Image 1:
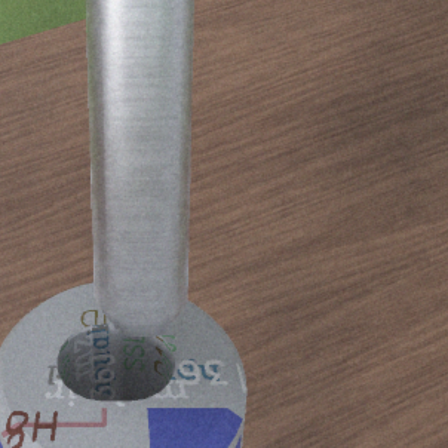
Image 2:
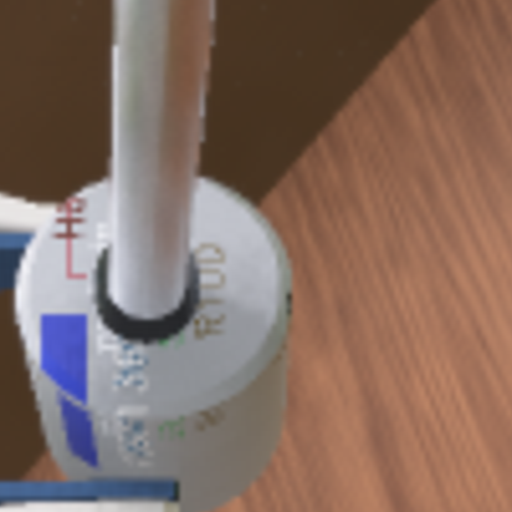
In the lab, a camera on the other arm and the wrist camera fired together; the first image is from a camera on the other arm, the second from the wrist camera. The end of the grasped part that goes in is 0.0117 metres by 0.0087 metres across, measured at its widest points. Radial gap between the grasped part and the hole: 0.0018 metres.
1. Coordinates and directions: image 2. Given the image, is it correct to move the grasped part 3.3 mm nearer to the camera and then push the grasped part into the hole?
No. That move goes the wrong way. Swing the grasped part's back end 4° to the left, pivoting on its leading end. Shift the grasped part 3.3 mm further from the camera. Then guide it straight in.
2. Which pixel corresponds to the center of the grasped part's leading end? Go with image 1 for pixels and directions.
(140, 322)
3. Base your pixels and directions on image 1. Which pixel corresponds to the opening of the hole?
(115, 359)
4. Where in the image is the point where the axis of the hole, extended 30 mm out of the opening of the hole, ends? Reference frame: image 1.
(112, 147)
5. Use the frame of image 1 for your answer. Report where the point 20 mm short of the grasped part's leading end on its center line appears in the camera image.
(140, 175)
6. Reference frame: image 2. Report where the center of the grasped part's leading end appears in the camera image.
(146, 288)
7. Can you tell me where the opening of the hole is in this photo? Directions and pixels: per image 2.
(147, 285)
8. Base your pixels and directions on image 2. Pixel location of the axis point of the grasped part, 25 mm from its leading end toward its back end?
(153, 181)
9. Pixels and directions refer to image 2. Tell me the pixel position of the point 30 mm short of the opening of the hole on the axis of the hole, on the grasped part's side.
(135, 158)
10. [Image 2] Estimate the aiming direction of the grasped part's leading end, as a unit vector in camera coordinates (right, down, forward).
[0.00, 0.33, 0.94]
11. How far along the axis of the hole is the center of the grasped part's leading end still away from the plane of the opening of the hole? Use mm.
5.8 mm
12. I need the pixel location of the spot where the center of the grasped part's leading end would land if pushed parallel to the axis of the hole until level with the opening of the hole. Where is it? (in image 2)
(148, 309)
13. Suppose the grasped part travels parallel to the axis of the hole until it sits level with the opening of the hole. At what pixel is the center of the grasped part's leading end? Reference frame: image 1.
(140, 358)
